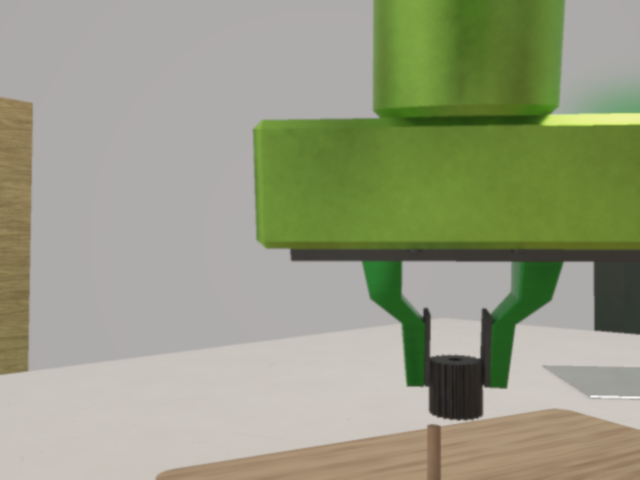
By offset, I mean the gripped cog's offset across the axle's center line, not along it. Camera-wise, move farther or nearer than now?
Nearer

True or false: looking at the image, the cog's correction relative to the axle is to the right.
False

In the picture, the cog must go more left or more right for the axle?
More left
